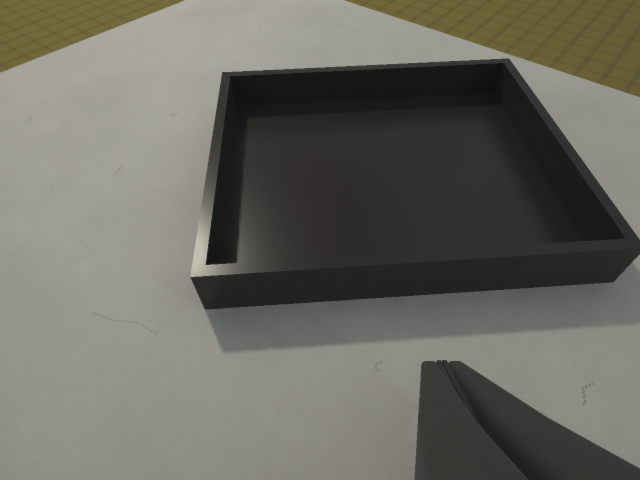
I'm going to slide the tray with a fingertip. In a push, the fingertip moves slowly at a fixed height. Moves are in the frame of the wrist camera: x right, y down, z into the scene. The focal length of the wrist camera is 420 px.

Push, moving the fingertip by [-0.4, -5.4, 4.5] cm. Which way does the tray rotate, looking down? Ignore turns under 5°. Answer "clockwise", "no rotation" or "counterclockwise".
no rotation

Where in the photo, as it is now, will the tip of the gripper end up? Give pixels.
[392, 195]

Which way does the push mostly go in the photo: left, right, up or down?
up

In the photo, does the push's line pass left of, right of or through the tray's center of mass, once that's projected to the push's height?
Through it

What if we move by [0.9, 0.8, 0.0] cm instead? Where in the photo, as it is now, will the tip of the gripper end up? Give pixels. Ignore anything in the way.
[475, 421]
